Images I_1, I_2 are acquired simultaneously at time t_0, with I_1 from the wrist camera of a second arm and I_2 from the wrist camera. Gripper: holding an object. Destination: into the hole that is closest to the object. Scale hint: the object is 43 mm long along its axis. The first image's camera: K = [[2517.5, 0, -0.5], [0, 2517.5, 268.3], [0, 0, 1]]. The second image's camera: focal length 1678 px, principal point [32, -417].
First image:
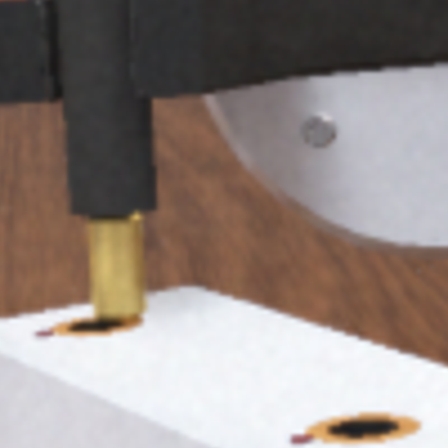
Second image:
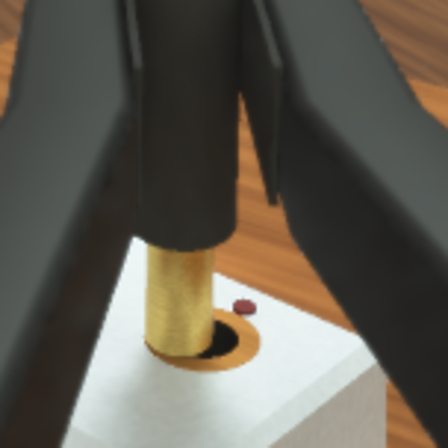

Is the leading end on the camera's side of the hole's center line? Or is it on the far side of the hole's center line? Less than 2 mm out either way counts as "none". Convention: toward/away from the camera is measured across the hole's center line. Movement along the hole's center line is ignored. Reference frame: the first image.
none

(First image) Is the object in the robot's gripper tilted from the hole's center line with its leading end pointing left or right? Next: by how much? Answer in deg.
2 deg left

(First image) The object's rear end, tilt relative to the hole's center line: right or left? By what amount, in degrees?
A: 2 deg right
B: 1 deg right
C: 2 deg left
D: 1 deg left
A

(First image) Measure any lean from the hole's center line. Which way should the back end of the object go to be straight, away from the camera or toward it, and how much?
Toward the camera, 4 degrees.
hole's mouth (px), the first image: [97, 325]
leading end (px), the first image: [120, 320]
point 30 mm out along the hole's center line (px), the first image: [70, 28]
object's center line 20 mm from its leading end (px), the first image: [108, 121]
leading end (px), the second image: [178, 343]
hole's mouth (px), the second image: [202, 338]
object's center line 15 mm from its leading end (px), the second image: [181, 173]
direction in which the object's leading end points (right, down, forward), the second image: [0.00, 0.98, 0.19]
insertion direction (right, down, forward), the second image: [0.00, 0.99, 0.11]
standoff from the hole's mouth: 0 mm
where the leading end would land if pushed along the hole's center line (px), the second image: [178, 347]
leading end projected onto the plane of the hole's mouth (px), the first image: [120, 323]
